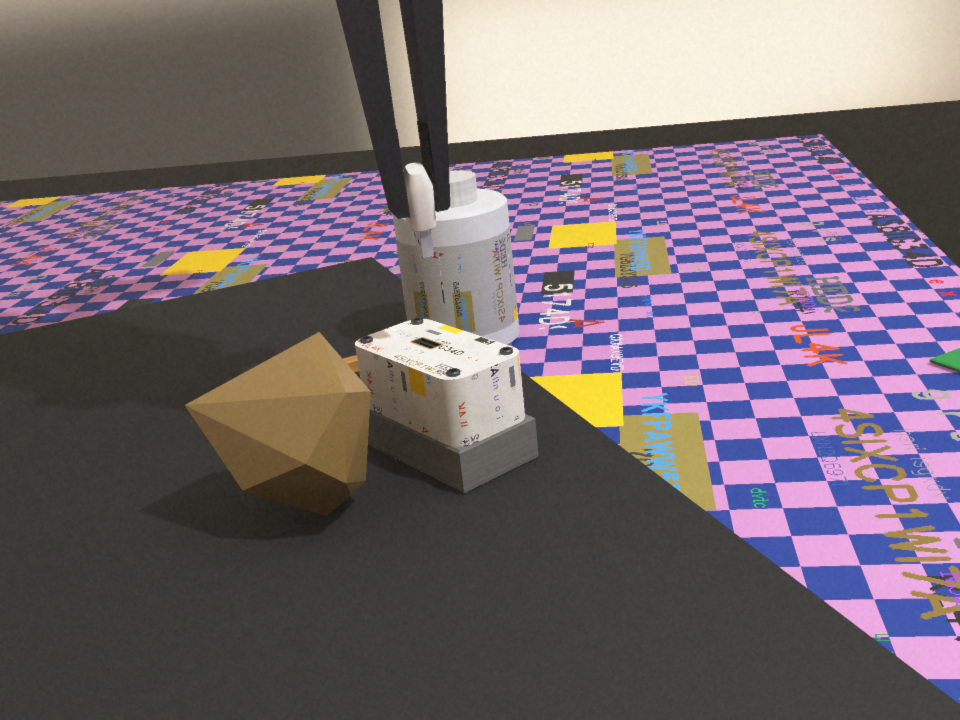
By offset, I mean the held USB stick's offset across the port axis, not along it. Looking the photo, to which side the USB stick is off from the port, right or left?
Right
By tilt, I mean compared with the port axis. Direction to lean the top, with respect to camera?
Away from the camera.
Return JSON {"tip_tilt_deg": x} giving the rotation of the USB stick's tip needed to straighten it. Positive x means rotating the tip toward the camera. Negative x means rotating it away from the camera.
{"tip_tilt_deg": 17}
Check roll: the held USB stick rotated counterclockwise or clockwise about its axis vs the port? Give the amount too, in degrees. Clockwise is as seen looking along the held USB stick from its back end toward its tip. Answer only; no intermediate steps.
24° clockwise
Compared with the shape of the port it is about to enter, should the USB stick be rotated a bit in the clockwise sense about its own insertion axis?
No
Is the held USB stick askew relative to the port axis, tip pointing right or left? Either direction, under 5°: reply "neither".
neither
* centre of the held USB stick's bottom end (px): (424, 249)
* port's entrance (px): (426, 343)
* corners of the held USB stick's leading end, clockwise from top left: (414, 242), (425, 240), (434, 256), (422, 258)
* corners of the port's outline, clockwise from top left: (411, 341), (421, 337), (441, 344), (430, 348)
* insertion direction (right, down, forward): [0.10, 0.92, 0.37]
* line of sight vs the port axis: 70°
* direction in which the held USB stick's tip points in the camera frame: [0.06, 0.78, 0.62]
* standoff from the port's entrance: 3.79 cm
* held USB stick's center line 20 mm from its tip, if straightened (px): (417, 197)
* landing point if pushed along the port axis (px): (435, 342)
